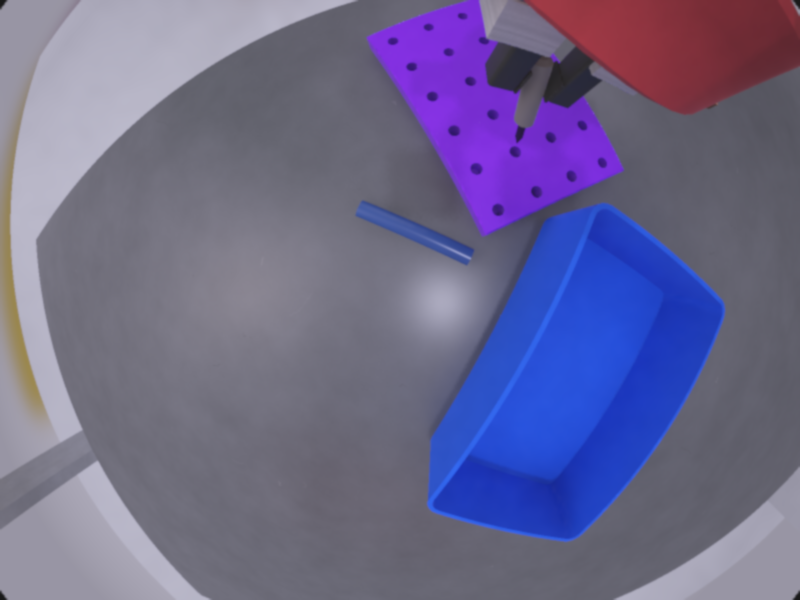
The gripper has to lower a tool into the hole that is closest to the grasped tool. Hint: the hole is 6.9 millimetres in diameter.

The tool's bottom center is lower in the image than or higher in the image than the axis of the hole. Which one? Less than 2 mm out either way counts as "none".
none
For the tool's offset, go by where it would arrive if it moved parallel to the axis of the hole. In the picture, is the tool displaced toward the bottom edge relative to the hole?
No
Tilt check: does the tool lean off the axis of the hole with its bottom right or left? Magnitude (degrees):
Right, 3 degrees
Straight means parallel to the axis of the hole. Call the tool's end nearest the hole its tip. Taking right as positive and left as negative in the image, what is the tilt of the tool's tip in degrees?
3°
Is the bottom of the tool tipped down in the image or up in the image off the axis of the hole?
Down
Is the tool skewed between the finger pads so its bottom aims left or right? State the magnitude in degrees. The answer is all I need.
Right, 17 degrees
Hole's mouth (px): (515, 151)
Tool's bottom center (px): (516, 142)
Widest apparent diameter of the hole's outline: 12 px
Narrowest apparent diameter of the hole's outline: 11 px
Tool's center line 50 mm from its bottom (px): (536, 76)
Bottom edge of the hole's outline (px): (515, 157)
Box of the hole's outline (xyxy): [509, 146, 521, 157]
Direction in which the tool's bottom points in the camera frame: [0.17, 0.09, 0.98]
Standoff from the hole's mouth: 11 mm
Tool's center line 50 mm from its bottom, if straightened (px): (548, 101)
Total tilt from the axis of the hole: 14 degrees
